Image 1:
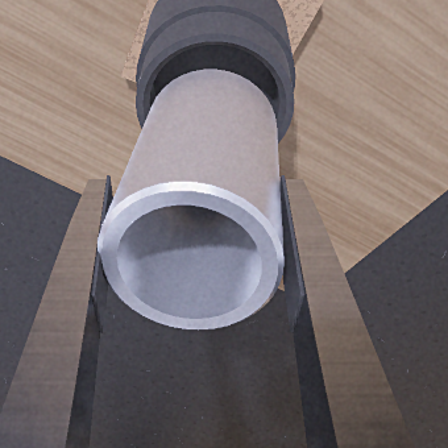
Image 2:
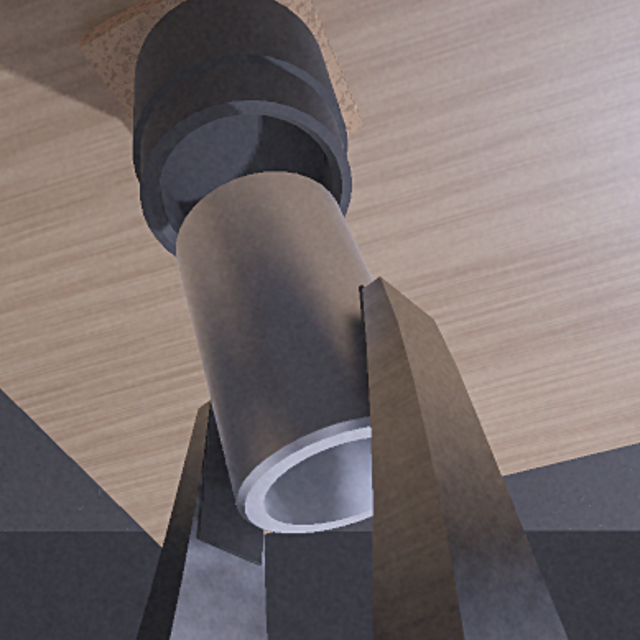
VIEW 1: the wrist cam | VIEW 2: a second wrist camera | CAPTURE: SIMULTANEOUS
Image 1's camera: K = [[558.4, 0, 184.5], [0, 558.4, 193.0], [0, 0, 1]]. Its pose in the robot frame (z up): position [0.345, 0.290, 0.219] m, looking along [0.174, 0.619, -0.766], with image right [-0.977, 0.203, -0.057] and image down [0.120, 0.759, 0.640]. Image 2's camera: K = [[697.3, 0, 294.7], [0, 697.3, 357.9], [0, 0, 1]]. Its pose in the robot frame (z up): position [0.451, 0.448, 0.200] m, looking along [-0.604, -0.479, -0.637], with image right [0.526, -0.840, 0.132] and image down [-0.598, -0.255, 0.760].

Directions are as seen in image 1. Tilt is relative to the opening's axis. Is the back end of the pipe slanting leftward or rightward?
It slants leftward.
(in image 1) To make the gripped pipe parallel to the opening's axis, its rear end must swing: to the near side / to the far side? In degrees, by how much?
8° to the far side
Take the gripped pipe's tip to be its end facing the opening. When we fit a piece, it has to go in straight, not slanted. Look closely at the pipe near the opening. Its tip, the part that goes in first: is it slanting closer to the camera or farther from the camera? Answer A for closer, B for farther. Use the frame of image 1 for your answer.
B
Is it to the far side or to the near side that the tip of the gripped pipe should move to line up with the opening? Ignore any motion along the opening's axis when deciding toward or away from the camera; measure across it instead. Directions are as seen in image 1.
Far side
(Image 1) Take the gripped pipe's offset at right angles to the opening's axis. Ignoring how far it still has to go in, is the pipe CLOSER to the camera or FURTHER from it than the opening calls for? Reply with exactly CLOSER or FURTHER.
CLOSER
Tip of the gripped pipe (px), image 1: [211, 131]
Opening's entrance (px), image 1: [214, 108]
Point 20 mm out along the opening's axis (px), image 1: [213, 143]
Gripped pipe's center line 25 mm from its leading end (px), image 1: [204, 172]
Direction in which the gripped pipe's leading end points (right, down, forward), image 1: [0.12, -0.53, 0.84]
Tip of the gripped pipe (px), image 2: [260, 242]
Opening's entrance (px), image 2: [248, 198]
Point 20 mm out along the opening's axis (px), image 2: [255, 252]
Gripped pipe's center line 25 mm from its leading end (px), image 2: [288, 321]
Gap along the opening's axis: 1.60 cm
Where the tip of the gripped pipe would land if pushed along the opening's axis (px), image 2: [254, 200]
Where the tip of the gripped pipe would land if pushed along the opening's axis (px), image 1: [212, 104]
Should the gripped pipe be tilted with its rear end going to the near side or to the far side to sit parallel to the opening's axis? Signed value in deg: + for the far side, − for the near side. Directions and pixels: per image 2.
-3
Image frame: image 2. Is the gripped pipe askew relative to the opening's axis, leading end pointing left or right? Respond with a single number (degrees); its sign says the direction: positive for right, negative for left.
-8
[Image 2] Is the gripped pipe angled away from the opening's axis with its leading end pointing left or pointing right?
Left
